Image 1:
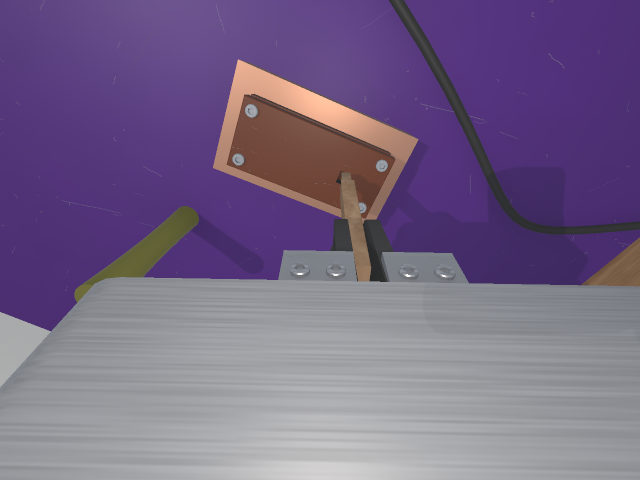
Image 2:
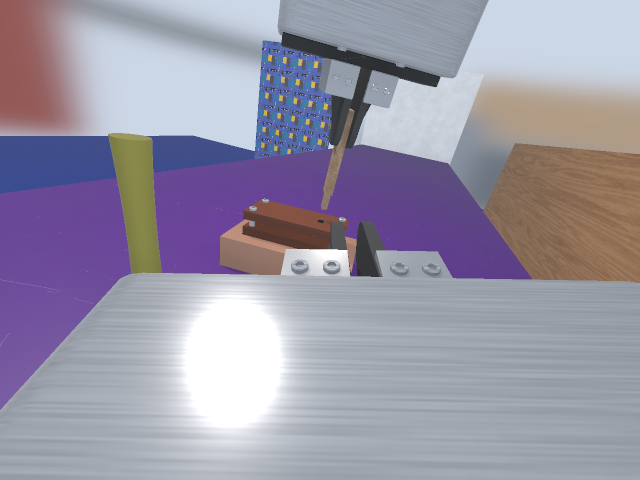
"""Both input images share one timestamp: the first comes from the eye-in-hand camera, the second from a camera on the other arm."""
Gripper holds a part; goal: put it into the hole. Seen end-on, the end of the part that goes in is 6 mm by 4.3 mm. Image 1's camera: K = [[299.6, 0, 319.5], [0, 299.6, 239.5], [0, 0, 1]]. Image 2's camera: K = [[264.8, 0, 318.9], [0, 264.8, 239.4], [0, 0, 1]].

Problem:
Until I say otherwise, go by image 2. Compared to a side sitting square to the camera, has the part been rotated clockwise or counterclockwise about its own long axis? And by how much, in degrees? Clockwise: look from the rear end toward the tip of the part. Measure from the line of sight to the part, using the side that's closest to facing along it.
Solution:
Unclear from this view: probably between 11° clockwise and 53° counterclockwise. A closer look or another angle would help.
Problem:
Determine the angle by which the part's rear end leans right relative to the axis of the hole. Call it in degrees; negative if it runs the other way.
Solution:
3
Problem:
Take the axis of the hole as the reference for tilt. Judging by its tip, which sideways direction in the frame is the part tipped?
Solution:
Left
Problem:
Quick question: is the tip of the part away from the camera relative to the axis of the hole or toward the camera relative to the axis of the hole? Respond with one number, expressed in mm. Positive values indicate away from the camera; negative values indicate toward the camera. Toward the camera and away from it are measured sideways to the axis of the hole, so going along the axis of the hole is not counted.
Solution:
3
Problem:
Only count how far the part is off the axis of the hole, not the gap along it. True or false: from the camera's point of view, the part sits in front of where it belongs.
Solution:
False
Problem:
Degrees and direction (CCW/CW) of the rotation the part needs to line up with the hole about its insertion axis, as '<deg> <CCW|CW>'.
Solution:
21 CW
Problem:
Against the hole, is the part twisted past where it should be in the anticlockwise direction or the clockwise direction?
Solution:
anticlockwise
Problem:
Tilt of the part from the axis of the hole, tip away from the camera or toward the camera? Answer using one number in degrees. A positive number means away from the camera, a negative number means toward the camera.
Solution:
7
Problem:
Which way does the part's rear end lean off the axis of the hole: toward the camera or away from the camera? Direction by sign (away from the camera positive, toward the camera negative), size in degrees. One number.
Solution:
-7
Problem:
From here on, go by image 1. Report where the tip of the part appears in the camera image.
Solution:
(345, 177)
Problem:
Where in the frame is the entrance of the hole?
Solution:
(342, 178)
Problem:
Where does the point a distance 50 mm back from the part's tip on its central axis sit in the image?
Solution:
(353, 233)
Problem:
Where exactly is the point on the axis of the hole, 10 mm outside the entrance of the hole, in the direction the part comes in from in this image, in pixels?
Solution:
(343, 183)
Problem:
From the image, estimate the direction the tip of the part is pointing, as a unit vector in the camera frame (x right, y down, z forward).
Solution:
[0.01, -0.57, 0.82]
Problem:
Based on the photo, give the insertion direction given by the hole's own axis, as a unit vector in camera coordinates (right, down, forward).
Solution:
[0.04, -0.45, 0.89]
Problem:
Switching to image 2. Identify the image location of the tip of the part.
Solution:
(323, 208)
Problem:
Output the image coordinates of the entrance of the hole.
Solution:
(320, 221)
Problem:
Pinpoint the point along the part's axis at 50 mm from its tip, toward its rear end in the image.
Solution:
(339, 146)
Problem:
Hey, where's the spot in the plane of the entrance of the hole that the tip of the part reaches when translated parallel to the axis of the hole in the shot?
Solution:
(321, 219)
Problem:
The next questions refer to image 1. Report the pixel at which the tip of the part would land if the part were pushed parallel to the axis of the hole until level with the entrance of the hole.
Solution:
(344, 172)
